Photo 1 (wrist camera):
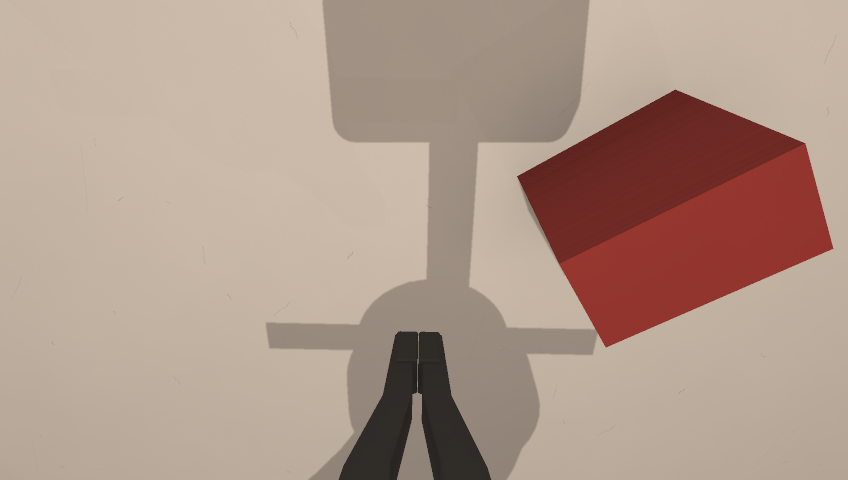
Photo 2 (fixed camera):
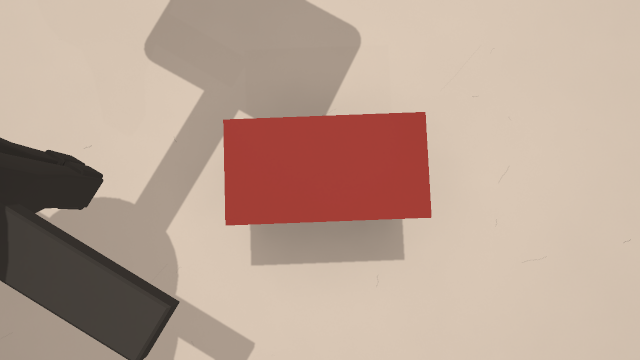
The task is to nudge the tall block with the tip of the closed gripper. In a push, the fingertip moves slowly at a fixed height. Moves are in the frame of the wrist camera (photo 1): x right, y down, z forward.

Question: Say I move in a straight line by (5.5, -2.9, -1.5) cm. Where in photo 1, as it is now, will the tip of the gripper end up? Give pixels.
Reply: (598, 261)

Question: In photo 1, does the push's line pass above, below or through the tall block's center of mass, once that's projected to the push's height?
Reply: Through it

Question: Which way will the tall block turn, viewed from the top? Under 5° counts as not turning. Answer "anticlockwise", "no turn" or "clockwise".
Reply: no turn
